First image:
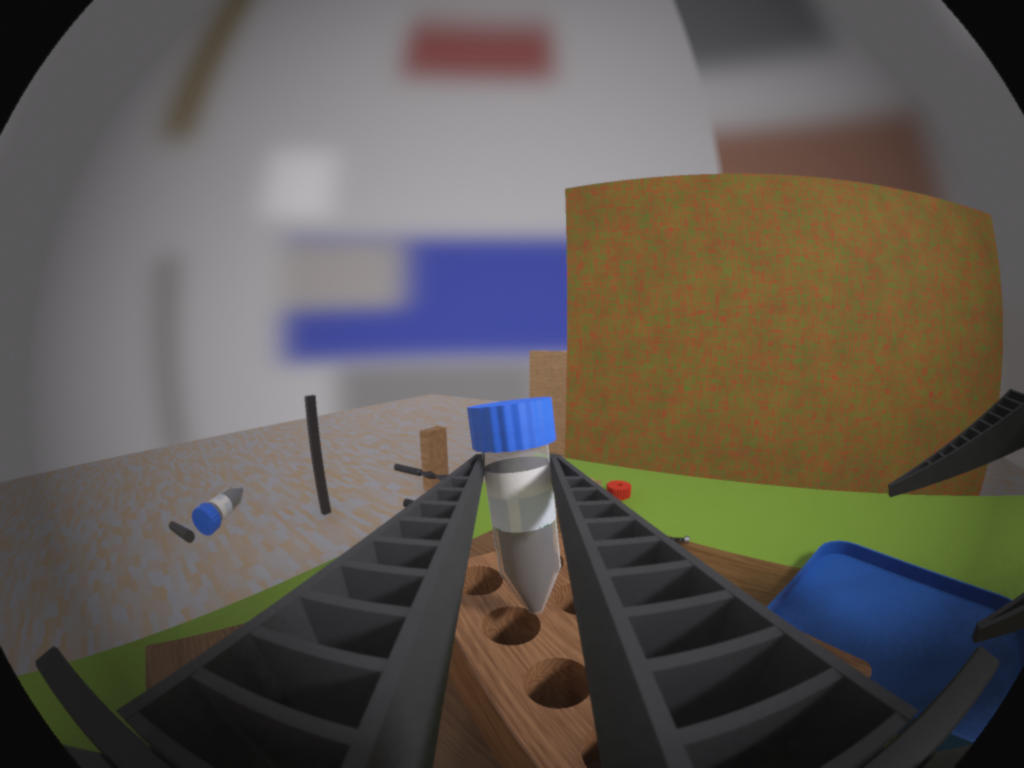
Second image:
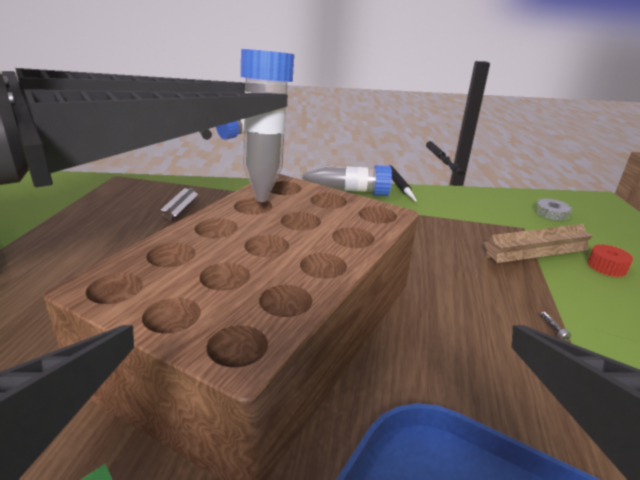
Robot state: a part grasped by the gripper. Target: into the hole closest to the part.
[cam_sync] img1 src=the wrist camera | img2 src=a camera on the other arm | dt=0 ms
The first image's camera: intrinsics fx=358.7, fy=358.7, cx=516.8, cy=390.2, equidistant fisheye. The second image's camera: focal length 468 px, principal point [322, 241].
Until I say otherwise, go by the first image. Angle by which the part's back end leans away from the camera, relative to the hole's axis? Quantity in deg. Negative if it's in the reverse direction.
7
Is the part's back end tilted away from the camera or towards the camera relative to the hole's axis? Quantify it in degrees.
7° away
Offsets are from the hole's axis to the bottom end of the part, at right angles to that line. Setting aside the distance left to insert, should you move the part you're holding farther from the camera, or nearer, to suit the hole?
Nearer
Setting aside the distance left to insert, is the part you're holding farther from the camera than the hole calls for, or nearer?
Farther
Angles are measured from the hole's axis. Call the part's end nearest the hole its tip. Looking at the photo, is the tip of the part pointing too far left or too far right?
It's pointing too far right.
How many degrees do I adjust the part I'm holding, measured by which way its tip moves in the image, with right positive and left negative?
-7°
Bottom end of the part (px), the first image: [535, 610]
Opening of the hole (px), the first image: [511, 624]
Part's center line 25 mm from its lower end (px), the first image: [529, 559]
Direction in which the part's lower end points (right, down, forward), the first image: [0.12, 0.99, 0.02]
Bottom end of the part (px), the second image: [261, 200]
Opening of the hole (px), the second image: [253, 206]
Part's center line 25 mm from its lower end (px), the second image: [263, 160]
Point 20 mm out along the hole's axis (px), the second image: [252, 176]
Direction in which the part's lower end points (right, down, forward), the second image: [-0.09, 0.93, 0.35]
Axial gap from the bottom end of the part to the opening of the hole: 7.9 mm
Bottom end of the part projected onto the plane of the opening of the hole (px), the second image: [261, 212]
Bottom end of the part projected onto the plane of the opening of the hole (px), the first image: [535, 623]
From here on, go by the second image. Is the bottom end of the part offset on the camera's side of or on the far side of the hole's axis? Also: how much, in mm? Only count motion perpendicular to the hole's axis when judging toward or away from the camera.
8.7 mm to the camera's side
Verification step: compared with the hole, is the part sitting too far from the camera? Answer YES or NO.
NO
